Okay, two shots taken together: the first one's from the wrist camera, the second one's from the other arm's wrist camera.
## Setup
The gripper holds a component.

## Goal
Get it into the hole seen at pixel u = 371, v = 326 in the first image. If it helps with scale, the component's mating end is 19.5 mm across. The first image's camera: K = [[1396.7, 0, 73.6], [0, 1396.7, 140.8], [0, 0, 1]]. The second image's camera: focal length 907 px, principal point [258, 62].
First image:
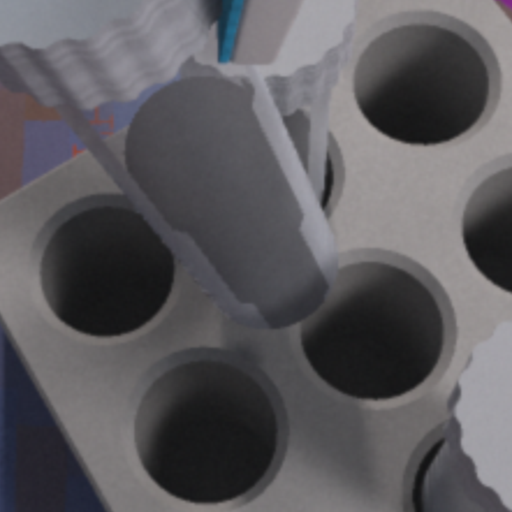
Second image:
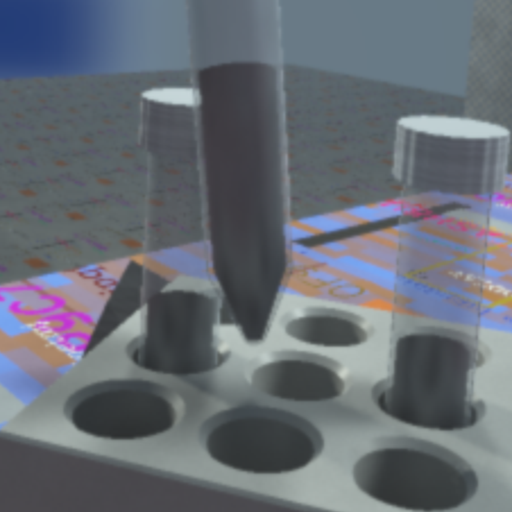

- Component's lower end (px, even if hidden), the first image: [289, 294]
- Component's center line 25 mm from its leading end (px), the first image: [259, 246]
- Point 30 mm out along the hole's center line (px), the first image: [384, 272]
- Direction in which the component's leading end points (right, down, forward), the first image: [0.30, 0.36, 0.88]
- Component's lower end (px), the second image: [254, 339]
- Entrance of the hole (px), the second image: [298, 374]
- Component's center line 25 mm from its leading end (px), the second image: [248, 238]
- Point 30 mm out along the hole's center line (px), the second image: [307, 252]
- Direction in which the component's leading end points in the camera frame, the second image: [0.06, 0.97, 0.23]
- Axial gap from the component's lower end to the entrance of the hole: 11.0 mm
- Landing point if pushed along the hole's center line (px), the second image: [251, 385]
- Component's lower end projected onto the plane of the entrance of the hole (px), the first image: [288, 313]
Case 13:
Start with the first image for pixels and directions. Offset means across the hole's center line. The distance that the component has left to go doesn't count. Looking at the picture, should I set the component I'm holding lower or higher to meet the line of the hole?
lower
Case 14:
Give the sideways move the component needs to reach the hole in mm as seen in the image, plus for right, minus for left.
+12.8 mm
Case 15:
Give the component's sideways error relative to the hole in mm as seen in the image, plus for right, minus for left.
-12.8 mm
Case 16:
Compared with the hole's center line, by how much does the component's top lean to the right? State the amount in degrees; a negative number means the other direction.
-9
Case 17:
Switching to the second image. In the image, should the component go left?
No
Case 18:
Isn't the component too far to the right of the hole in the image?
No
